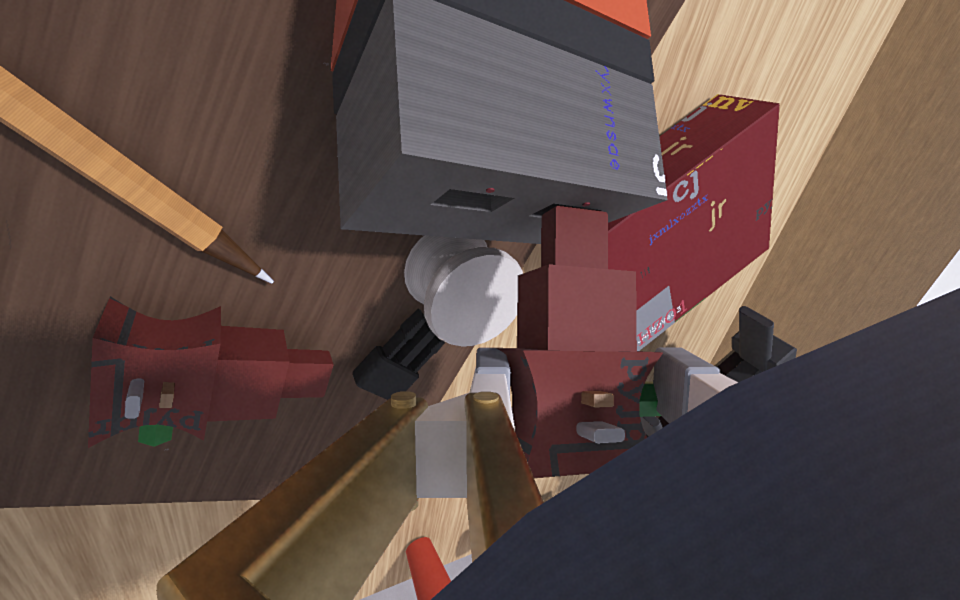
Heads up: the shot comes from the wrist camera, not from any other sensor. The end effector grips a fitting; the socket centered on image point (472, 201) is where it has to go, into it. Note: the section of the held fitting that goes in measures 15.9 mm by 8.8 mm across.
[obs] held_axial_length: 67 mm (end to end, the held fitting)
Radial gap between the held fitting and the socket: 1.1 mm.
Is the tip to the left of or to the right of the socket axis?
right
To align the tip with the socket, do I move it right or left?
left
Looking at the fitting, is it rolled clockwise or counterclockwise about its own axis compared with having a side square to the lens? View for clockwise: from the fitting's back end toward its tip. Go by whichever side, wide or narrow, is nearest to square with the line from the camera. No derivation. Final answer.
clockwise
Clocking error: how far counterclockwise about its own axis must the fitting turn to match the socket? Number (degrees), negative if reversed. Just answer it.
-13
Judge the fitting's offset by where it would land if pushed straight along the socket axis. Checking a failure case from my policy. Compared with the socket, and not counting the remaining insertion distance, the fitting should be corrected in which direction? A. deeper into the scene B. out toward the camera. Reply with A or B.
B
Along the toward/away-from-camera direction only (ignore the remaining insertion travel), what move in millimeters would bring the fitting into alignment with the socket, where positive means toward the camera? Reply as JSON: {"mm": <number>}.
{"mm": 16}
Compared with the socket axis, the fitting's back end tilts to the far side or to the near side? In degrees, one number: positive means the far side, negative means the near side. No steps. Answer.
0
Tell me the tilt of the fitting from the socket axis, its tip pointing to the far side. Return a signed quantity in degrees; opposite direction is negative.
0
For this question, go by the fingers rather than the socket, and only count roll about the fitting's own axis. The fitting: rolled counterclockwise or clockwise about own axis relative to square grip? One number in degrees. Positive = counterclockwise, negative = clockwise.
-17
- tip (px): (574, 213)
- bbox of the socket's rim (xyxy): [430, 189, 514, 211]
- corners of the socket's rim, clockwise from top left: (430, 204), (449, 189), (514, 198), (491, 211)
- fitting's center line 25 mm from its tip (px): (573, 302)
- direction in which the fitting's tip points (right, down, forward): [0.02, -1.00, 0.09]
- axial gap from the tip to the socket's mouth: 1 mm
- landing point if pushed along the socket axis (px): (573, 209)
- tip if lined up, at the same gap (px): (472, 205)
